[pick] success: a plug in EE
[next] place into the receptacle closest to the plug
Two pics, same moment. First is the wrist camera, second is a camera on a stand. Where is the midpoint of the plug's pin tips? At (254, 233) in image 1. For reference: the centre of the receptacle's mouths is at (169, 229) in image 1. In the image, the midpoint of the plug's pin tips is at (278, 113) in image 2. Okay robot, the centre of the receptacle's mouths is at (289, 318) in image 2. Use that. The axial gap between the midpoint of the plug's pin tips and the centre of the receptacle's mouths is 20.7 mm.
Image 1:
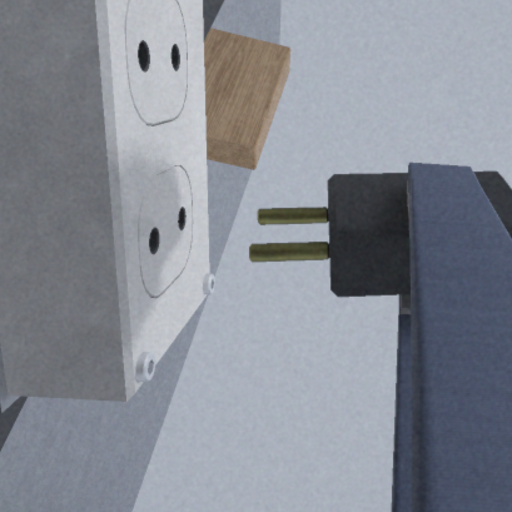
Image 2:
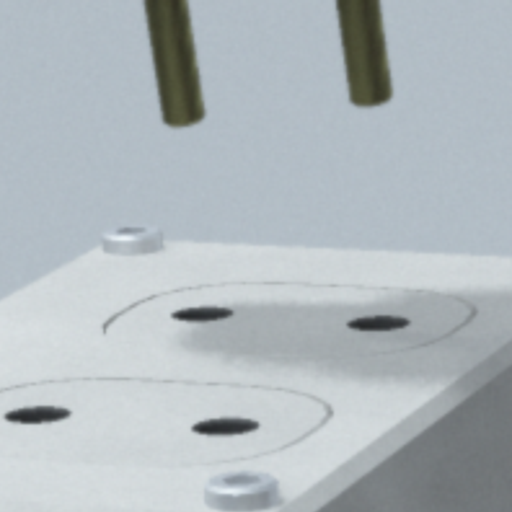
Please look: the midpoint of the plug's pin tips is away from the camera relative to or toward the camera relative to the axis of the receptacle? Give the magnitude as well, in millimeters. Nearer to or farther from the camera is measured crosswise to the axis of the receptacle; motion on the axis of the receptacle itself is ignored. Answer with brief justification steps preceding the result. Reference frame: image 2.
Image 2: tip at (278, 113), receptacle at (289, 318)
Image 1: tip at (254, 233), receptacle at (169, 229)
Let g be the gap along the axis, d the offset away from image 2's camera, and s the offset to the right in image 2
s ≈ -0.3 mm
In image 2 it looks 20.2 mm out along the axis: 0.97 g + 0.23 d = 20.2
In image 1 it looks -0.1 mm across the axis (down is positive): 0.77 d + 0.64 s = -0.1
Solving: g = 20.8 mm, d = 0.1 mm
Answer: Away, 0.1 mm
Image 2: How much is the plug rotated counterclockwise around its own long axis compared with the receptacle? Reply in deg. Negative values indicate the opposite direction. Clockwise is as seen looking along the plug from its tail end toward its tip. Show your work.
Across its tip, its midline runs from (164, 125) to (393, 100)
Matched to the receptacle, that would run from (171, 119) to (387, 106)
So it's rolled about 11° counterclockwise
Answer: 11
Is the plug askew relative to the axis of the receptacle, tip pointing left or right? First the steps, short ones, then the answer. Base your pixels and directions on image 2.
Tip at (278, 113)
10 mm back along its center line: (263, 13)
If it were straight, that would be at (274, 11)
The difference has a component of 11.0 px left
At about 10.22 px/mm, that's 11.0 / 10.22 = 1.1 mm
Its tail end leans asin(1.1 / 10) = 6° that way, so its tip points right
Answer: Right
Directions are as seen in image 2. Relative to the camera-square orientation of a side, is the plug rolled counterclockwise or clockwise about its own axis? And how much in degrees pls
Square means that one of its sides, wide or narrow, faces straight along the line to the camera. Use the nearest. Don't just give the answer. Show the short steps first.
Across its tip, its midline runs from (164, 125) to (393, 100)
Square to the camera, that would run from (162, 131) to (394, 94)
So it's rolled about 12° clockwise
Answer: Clockwise, 12°
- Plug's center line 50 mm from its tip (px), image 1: (453, 228)
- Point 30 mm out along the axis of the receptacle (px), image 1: (291, 236)
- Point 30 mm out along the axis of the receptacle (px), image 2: (277, 18)
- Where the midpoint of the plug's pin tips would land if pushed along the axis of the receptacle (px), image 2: (286, 318)
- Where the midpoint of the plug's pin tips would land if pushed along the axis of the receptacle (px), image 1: (169, 228)
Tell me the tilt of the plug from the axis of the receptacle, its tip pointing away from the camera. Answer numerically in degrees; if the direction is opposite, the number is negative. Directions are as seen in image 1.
-4
